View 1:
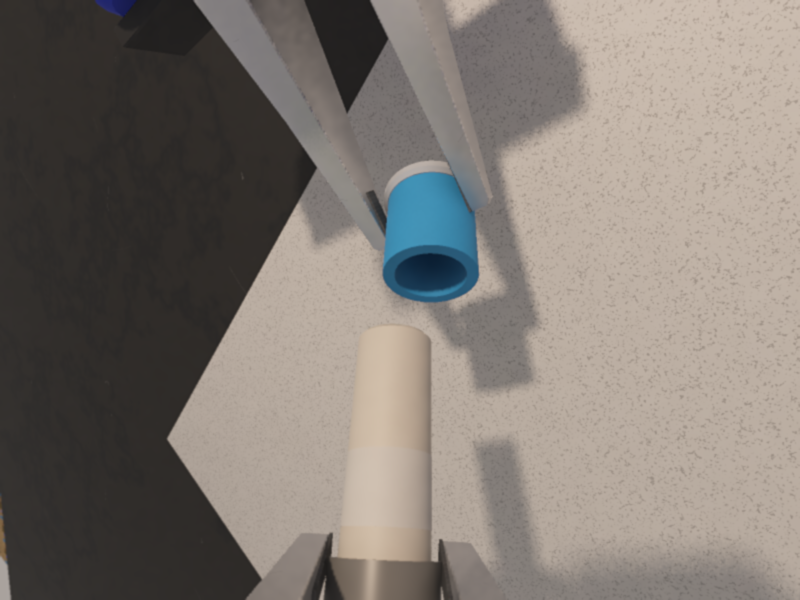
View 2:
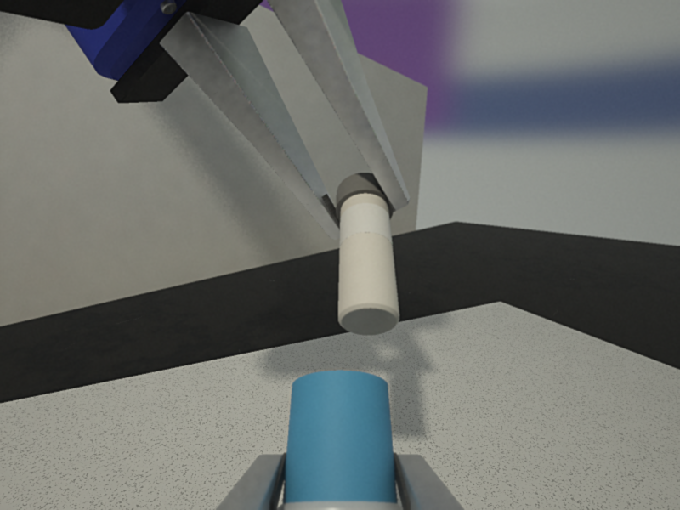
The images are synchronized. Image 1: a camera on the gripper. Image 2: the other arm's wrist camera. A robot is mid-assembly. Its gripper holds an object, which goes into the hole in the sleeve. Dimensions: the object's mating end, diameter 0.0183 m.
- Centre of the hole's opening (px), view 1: (430, 276)
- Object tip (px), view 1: (395, 338)
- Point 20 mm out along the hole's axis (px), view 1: (430, 342)
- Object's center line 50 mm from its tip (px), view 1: (383, 574)
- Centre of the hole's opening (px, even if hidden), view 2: (340, 387)
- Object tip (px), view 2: (368, 322)
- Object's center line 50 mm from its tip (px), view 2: (364, 207)
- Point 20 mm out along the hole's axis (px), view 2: (340, 321)
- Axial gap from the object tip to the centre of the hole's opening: 18.1 mm
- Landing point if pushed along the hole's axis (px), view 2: (372, 383)
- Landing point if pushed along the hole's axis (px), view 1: (398, 280)
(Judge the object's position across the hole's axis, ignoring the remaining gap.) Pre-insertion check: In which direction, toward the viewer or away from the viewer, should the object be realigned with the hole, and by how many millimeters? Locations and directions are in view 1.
Toward the viewer, 2.5 mm
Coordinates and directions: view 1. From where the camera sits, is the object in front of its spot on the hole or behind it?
behind
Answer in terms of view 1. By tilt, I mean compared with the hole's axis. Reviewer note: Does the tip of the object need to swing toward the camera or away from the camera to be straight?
The tip needs to swing 2.3° away from the camera.
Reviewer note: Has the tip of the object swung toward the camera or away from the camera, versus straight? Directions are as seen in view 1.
The tip has swung 2.3° toward the camera.
